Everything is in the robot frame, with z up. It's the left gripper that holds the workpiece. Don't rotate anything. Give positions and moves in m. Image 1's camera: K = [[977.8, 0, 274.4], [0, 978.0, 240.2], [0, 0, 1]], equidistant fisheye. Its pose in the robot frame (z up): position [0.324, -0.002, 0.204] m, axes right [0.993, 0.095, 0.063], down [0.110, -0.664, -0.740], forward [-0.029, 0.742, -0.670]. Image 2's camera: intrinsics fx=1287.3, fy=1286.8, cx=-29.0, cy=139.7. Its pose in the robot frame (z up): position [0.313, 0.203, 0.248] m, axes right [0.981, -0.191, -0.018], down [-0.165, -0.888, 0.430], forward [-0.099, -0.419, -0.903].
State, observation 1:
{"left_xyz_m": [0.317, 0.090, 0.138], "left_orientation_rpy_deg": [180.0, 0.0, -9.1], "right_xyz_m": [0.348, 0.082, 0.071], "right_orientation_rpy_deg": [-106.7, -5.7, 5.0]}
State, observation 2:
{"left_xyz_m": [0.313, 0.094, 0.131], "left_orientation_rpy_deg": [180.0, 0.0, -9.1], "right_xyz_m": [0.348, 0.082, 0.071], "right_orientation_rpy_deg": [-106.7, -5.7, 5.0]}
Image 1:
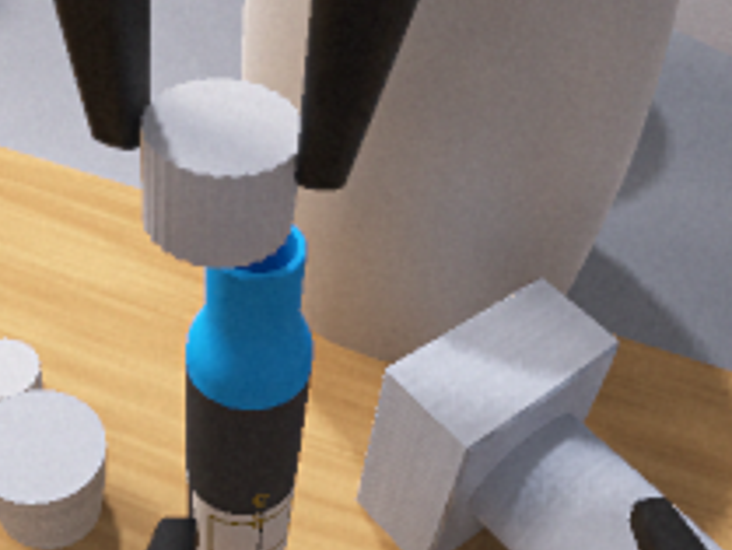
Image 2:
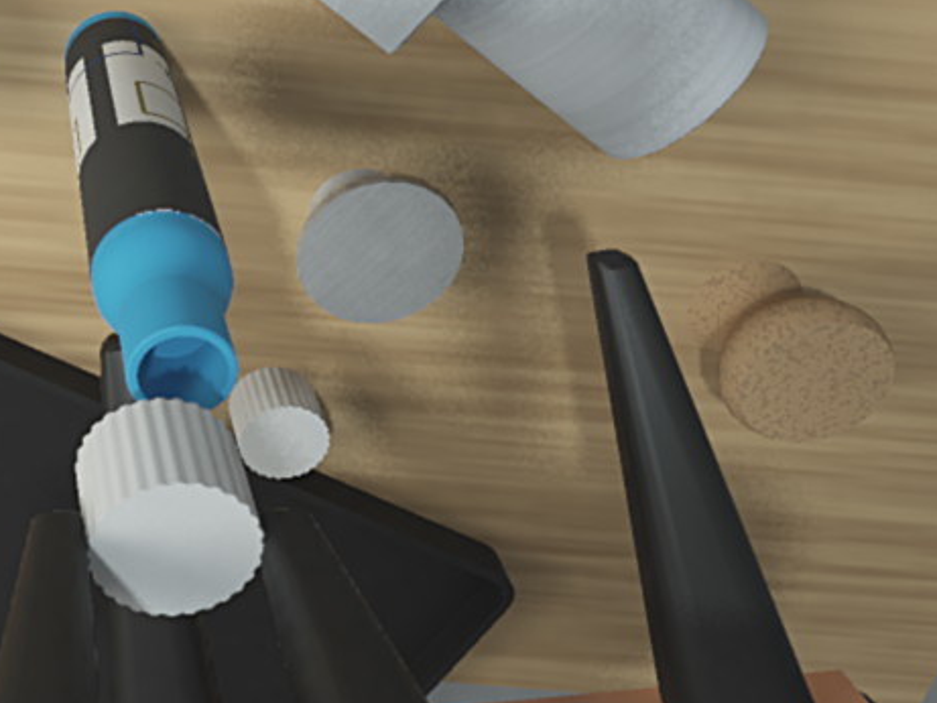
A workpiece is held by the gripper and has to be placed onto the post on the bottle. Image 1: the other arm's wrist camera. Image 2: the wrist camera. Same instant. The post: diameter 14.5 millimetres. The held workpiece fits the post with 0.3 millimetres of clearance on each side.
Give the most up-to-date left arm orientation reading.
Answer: [180.0, 0.0, -9.1]
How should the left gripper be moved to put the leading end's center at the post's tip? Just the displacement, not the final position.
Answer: [0.005, 0.006, -0.010]
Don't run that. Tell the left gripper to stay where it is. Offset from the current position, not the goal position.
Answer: [0.000, 0.000, 0.000]
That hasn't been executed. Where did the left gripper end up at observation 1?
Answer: [0.317, 0.090, 0.138]
